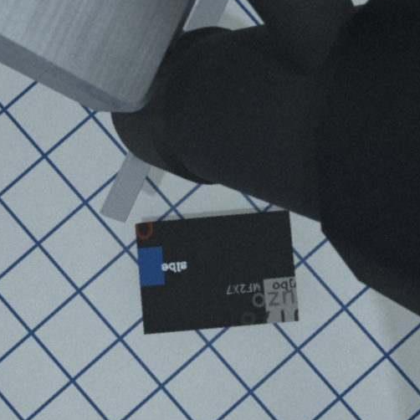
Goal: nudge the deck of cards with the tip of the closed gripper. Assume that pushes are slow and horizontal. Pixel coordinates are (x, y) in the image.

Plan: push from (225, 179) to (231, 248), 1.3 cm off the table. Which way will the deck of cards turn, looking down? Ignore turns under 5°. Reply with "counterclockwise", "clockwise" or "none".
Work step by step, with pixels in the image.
In the image, it goes mostly down.
The center of mass is at (217, 269).
The push's line passes right of the center of mass.
Pushing down, right of the center of mass, turns it clockwise.
Answer: clockwise
